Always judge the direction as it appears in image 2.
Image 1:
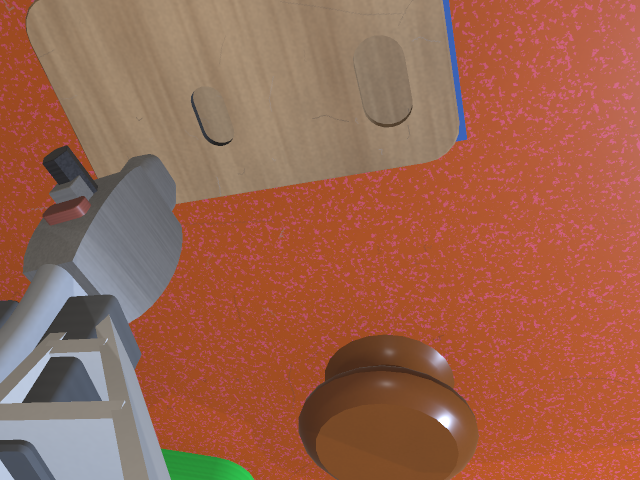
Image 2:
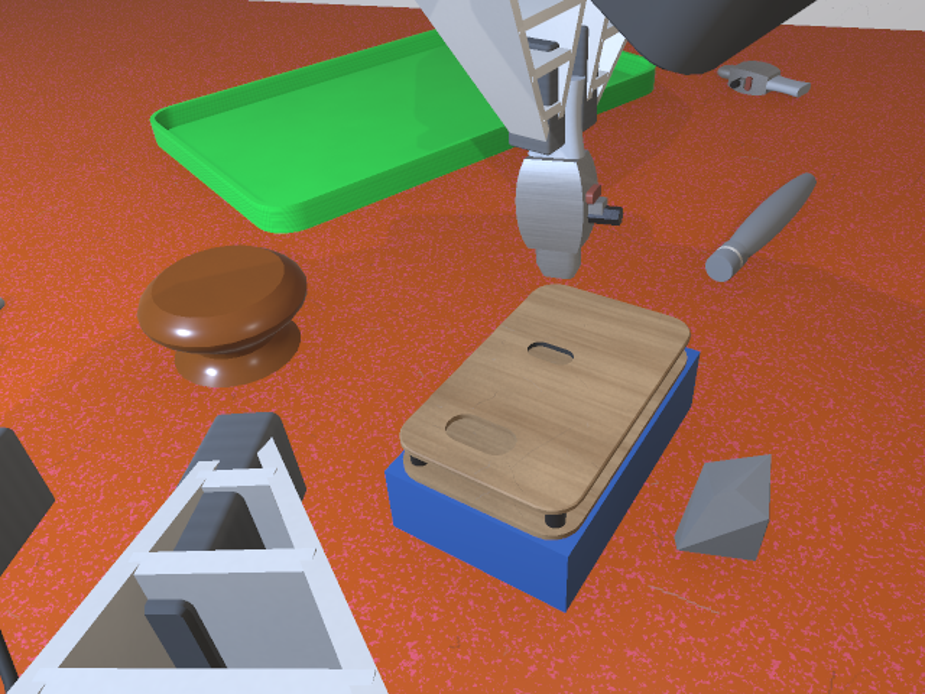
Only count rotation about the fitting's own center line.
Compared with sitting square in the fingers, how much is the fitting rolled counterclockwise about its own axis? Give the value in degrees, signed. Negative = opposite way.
+14

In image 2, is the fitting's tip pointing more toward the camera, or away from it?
away
